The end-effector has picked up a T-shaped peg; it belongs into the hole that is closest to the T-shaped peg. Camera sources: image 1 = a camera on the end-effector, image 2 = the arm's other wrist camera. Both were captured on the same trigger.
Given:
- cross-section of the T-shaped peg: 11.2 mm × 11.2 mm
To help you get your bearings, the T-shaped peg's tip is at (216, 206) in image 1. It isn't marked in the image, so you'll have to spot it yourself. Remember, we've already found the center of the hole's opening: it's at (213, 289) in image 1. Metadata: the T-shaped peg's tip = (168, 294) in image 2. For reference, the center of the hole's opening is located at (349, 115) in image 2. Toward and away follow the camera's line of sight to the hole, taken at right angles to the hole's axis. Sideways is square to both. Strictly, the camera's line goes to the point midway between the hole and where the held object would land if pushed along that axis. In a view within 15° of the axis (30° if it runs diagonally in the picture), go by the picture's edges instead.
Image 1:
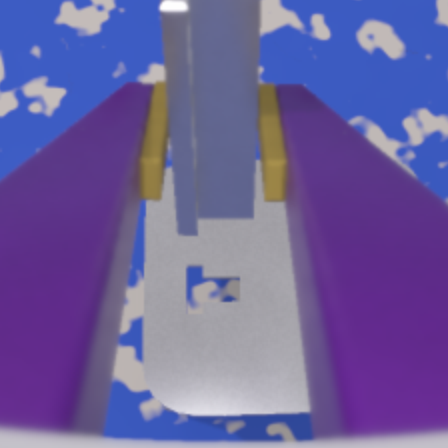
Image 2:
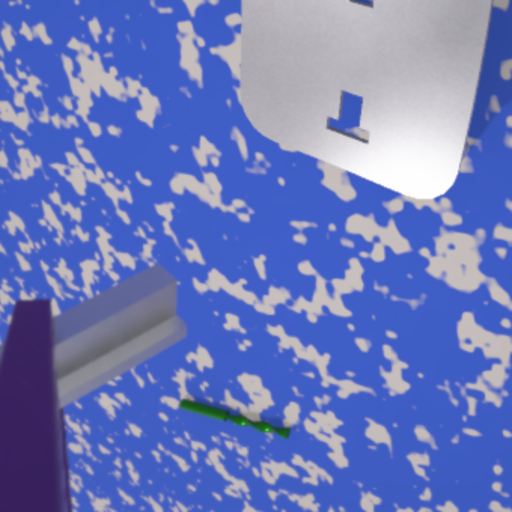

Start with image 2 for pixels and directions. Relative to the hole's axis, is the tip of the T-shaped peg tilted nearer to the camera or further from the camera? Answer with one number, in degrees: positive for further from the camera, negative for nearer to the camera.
-8
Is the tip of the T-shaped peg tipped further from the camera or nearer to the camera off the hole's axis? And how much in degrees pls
Nearer, 8 degrees
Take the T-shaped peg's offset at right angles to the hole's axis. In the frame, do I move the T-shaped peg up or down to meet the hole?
up
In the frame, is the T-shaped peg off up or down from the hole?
down
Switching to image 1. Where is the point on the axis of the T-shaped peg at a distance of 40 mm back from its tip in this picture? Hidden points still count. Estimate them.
(213, 39)
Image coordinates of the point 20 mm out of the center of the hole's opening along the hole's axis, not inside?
(213, 268)
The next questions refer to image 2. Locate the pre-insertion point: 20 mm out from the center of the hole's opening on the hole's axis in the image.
(310, 150)
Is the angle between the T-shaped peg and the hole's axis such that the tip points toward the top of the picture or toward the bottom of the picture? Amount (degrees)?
Down, 11 degrees
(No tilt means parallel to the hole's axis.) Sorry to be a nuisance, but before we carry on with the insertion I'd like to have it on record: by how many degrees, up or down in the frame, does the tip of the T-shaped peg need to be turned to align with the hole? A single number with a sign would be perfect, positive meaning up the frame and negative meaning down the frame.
+11°
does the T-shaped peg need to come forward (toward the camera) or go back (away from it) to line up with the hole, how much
back, 2.0 mm
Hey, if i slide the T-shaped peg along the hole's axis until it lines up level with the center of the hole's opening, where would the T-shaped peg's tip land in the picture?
(362, 120)
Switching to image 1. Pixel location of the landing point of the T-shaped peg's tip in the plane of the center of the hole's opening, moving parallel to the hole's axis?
(213, 304)
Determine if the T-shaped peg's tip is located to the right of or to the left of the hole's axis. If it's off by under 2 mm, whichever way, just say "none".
none
